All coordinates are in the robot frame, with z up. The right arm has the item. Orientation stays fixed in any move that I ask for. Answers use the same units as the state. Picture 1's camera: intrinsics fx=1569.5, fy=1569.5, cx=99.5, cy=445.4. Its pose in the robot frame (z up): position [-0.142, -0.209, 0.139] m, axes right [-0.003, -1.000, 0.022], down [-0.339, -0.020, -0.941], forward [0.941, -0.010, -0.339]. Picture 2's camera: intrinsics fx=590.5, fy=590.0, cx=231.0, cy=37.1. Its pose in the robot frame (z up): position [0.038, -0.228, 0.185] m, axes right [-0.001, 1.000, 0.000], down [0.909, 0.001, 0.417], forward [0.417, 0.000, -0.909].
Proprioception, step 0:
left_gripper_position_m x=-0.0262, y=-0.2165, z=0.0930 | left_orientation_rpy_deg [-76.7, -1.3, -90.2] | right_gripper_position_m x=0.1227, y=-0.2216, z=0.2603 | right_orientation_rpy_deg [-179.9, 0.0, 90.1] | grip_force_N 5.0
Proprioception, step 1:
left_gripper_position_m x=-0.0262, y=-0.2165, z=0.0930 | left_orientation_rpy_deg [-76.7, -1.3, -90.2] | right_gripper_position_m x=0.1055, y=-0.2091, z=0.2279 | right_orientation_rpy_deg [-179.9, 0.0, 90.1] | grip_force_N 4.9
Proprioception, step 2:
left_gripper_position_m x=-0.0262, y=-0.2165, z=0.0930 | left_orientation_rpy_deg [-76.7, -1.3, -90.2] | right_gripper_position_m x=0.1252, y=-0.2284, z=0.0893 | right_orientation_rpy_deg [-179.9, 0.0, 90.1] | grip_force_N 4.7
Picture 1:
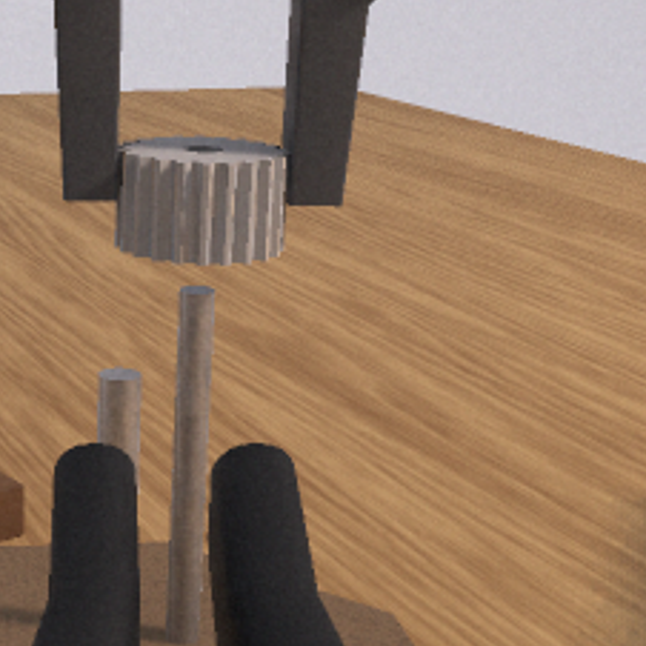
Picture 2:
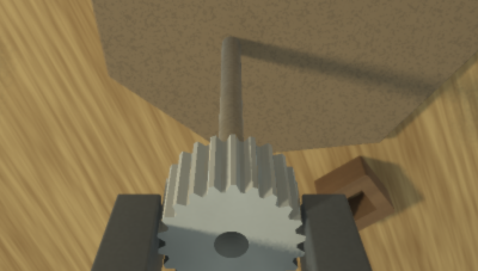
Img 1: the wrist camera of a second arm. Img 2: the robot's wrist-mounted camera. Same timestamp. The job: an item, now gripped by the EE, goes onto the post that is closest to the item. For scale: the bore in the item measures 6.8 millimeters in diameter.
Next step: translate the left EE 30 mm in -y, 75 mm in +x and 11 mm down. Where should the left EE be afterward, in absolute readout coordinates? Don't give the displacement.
x=0.0488, y=-0.2465, z=0.0820
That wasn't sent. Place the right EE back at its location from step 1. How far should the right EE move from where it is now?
x=-0.0197, y=0.0193, z=0.1386
